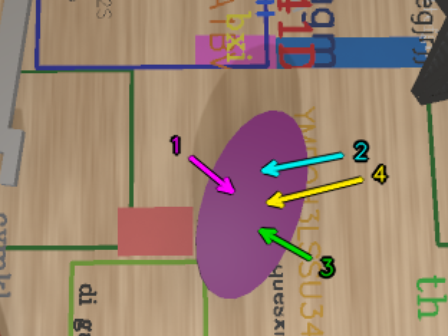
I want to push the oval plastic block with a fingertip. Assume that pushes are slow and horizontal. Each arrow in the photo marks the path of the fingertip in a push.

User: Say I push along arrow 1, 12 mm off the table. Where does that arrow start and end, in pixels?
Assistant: From (191, 158) to (231, 191)

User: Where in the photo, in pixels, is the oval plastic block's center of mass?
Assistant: (250, 205)

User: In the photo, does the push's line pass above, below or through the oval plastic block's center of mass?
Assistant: Through it

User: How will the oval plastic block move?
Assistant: It slides along with almost no turn.
